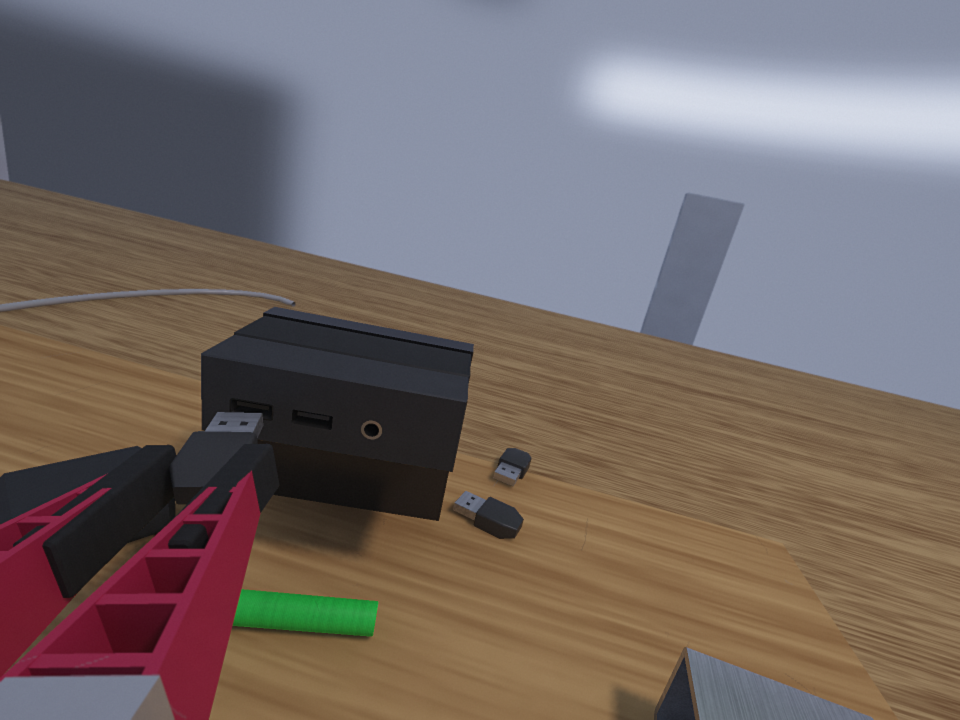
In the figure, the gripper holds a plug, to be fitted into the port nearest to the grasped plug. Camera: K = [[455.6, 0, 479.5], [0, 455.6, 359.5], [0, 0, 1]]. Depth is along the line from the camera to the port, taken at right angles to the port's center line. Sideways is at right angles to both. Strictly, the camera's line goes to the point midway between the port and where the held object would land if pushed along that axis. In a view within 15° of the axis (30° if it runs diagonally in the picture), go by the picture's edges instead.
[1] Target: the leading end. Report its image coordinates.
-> (240, 418)

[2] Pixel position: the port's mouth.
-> (251, 409)

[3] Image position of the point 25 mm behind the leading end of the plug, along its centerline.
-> (208, 476)

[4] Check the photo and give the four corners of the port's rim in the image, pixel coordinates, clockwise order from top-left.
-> (231, 398), (272, 406), (271, 419), (231, 412)

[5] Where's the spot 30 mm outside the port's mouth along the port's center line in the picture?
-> (194, 462)

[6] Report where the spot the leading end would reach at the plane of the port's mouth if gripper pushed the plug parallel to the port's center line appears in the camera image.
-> (254, 405)

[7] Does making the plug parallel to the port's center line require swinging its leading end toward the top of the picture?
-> no

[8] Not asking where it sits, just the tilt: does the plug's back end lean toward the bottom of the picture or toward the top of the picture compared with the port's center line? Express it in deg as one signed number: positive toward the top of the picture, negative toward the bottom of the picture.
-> -11

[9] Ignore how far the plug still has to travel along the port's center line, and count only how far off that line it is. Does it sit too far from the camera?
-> No.

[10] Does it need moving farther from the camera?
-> Yes.

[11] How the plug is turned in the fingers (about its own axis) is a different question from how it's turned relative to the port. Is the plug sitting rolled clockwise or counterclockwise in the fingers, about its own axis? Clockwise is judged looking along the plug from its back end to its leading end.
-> clockwise

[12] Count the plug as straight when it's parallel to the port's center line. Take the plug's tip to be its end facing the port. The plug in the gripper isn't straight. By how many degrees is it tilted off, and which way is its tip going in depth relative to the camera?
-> 2°, tip away from the camera

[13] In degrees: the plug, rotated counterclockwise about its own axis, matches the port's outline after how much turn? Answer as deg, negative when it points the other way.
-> -4

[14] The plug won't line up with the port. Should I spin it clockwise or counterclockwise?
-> Spin it 4° clockwise.

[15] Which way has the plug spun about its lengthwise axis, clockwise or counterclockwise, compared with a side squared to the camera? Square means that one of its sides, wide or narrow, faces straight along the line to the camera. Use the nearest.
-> counterclockwise
